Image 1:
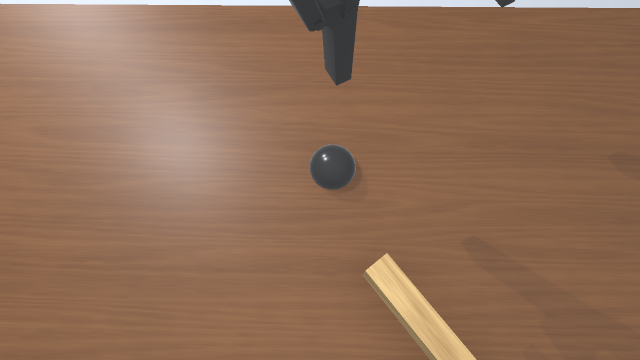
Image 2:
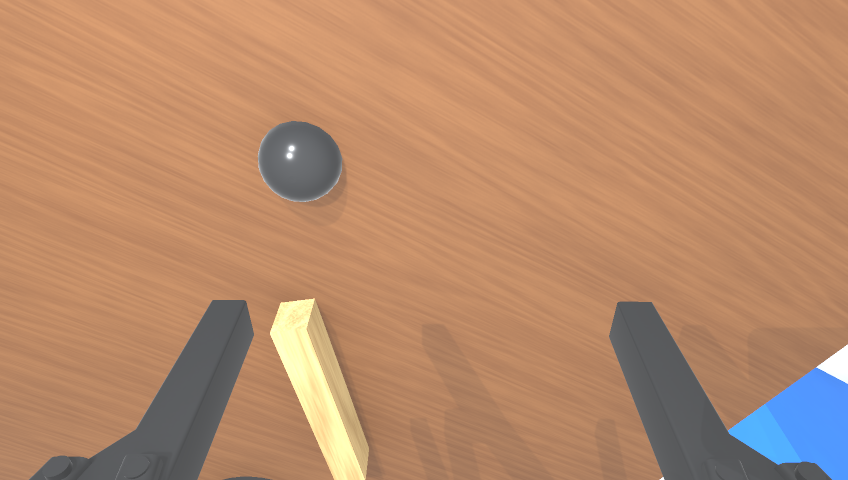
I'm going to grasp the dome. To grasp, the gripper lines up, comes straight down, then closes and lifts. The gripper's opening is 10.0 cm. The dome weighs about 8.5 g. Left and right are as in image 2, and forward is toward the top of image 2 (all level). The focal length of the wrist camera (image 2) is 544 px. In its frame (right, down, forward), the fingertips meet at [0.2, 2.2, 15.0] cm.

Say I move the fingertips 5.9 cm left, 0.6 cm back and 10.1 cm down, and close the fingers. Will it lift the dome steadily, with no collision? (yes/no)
no
